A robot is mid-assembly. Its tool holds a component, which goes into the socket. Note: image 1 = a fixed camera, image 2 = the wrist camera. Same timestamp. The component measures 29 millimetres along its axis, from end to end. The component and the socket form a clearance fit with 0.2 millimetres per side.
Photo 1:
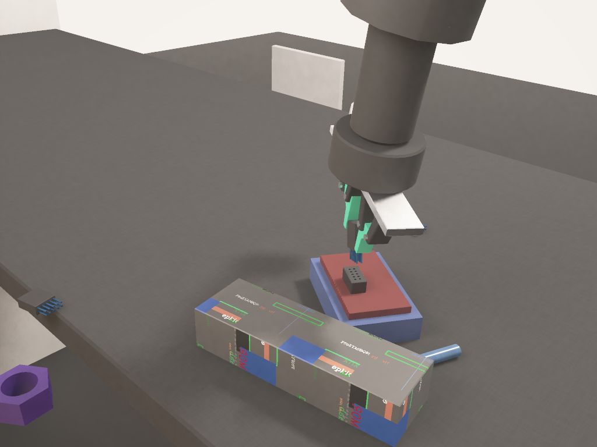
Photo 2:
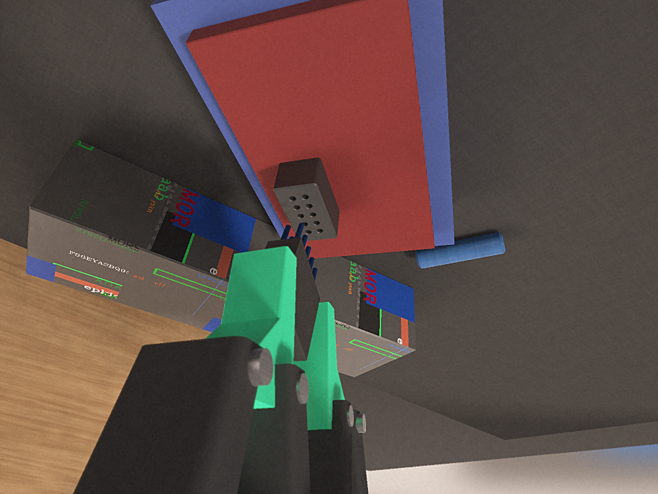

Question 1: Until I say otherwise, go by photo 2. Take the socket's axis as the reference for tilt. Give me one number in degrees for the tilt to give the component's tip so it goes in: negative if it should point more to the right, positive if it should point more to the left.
+5°
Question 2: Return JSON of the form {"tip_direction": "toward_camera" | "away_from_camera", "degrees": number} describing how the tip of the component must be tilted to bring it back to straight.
{"tip_direction": "toward_camera", "degrees": 18}
